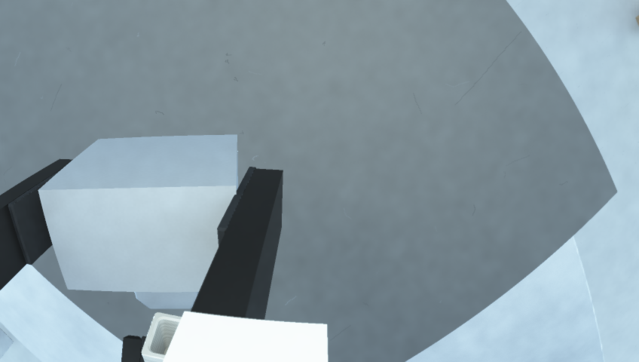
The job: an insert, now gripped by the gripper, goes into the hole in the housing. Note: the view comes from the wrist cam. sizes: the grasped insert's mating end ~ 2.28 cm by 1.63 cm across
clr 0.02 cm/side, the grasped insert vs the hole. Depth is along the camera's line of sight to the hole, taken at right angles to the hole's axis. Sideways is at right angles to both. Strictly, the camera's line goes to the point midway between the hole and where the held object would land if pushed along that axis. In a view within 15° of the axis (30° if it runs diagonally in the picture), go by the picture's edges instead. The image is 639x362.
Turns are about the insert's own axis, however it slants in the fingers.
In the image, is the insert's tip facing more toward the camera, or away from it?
Away

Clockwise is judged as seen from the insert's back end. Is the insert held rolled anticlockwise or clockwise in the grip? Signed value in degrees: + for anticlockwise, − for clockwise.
+12

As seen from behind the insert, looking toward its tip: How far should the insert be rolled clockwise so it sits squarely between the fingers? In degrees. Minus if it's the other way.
+12

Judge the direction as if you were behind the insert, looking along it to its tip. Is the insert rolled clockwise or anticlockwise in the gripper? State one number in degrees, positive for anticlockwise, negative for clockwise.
+12

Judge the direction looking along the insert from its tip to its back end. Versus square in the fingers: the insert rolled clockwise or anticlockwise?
Clockwise
